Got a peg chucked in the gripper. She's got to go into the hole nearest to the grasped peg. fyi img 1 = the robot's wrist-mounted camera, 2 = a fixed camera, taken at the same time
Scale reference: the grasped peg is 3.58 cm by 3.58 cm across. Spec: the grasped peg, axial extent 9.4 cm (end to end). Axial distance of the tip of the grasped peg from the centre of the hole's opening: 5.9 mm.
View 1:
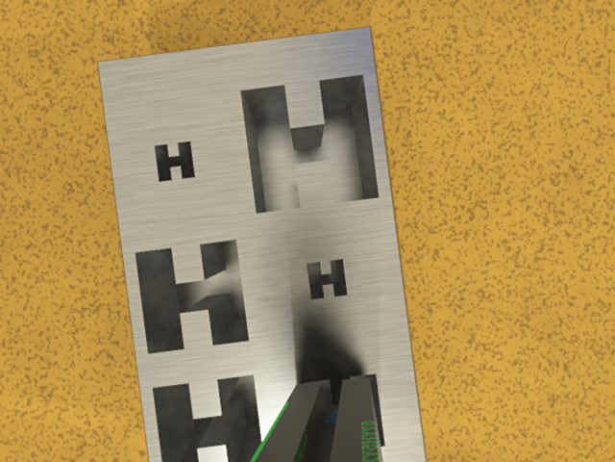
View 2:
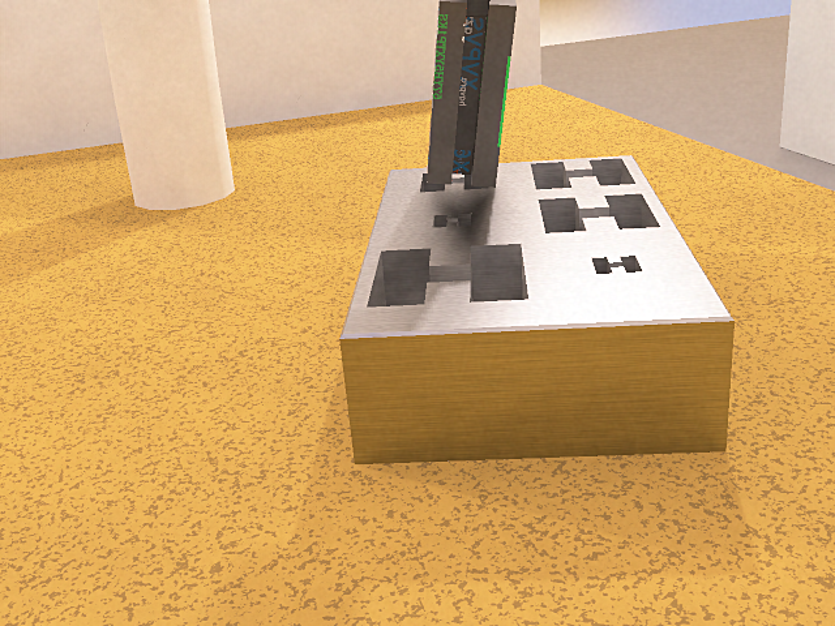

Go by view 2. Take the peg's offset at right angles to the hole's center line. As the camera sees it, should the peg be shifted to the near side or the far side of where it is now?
the far side
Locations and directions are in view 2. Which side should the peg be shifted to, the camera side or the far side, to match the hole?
The far side, 1.1 mm.
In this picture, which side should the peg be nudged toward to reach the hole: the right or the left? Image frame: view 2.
It should be nudged toward the left.
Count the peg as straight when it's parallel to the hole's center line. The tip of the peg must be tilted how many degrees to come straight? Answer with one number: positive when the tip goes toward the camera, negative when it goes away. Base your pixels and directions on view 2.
+11°
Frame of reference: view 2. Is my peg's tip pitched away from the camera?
Yes.
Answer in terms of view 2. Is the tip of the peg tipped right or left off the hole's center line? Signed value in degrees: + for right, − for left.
-8
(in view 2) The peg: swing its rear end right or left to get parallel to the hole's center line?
left
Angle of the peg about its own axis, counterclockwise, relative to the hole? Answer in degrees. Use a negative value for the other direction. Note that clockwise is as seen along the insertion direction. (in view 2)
+1
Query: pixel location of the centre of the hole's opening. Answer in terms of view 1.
(344,414)
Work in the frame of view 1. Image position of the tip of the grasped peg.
(338,421)
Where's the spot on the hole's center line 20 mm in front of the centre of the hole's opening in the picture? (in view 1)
(350,443)
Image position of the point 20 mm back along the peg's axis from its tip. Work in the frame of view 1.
(334,443)
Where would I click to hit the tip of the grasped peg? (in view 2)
(460,170)
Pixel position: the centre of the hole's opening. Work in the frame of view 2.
(454,180)
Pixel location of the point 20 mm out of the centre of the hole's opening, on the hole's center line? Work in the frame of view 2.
(452,144)
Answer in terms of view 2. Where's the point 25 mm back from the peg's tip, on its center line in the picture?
(464,126)
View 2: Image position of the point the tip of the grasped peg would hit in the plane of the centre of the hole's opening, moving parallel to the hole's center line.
(461,180)
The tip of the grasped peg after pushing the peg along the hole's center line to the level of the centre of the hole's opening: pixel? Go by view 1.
(336,413)
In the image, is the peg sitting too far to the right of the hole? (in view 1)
No
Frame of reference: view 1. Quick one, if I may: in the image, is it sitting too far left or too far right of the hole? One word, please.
left
